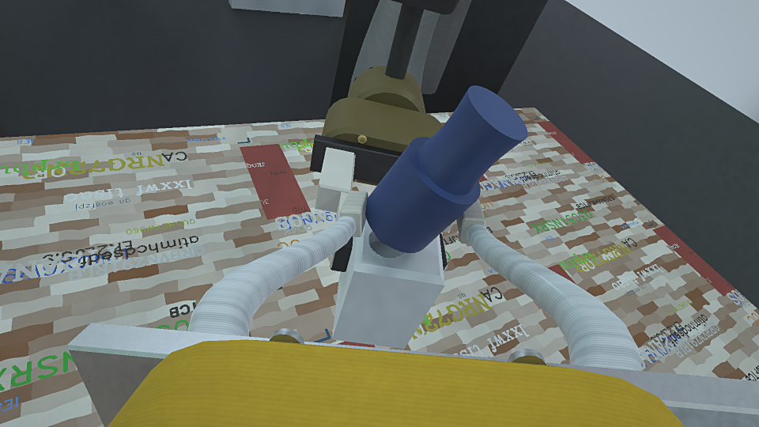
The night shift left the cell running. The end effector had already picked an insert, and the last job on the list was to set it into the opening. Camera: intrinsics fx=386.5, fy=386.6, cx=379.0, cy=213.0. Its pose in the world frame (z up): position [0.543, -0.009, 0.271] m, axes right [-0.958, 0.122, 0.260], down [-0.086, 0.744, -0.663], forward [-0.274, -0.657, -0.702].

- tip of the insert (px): [386, 232]
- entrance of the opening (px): [387, 242]
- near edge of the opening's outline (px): [382, 255]
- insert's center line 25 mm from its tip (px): [424, 191]
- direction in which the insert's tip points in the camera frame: [-0.49, 0.57, 0.66]
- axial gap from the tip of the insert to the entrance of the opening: 4.2 mm
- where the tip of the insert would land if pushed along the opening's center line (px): [384, 239]

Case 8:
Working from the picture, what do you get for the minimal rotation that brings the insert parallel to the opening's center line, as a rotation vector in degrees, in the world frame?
[5, 15, 0]

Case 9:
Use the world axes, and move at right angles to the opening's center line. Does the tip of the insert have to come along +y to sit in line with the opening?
yes

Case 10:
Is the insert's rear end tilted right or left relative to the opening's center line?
right

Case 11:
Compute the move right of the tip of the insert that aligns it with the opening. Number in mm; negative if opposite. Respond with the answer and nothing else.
+1.4

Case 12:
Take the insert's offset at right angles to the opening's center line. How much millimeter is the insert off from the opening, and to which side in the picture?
1.4 mm to the left
